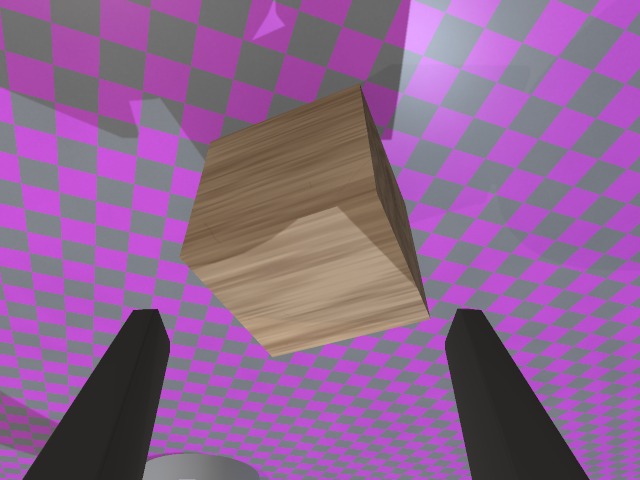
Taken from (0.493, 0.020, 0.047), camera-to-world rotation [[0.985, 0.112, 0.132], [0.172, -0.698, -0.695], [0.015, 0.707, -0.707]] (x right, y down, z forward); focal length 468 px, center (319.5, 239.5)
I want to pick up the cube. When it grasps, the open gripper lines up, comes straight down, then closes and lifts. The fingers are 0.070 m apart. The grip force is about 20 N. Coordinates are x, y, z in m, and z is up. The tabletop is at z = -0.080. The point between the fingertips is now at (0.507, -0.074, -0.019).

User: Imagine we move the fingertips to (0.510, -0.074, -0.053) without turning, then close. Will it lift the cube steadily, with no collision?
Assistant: Yes
